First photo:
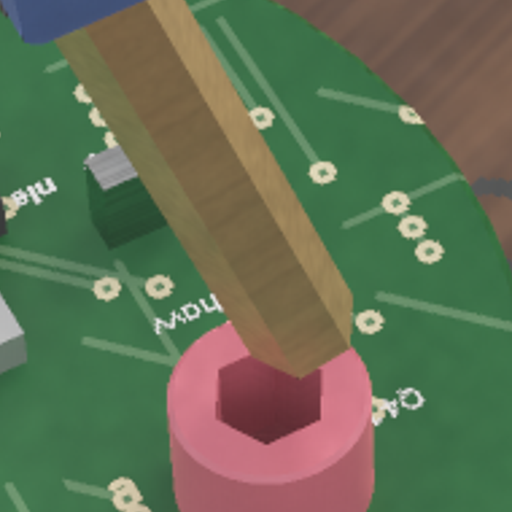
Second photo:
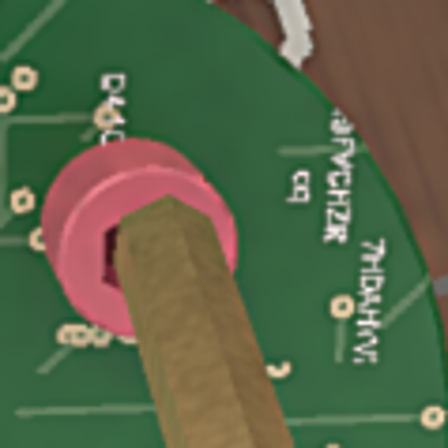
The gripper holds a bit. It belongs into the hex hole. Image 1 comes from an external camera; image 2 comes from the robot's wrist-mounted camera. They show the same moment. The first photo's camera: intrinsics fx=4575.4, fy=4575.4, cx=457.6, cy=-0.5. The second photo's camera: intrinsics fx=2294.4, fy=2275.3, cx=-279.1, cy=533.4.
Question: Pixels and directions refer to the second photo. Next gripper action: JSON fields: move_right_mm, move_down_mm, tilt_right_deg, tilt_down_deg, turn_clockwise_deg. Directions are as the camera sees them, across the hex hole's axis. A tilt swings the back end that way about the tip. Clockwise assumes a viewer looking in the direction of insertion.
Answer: {"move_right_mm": 0.2, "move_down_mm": 2.9, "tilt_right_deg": 0, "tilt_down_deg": -16, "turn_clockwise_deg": -2}
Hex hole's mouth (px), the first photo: (269, 394)
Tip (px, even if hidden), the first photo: (304, 329)
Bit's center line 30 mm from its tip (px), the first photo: (172, 109)
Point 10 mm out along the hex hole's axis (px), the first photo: (263, 308)
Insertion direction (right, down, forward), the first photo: [0.00, 0.63, 0.77]
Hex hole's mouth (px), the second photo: (148, 255)
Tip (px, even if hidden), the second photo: (161, 236)
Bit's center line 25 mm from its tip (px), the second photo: (223, 428)
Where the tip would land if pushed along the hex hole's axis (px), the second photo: (148, 218)
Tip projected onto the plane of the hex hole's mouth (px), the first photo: (306, 375)

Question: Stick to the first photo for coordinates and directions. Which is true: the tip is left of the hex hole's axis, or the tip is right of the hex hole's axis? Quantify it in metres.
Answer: Right, 0.0026 m
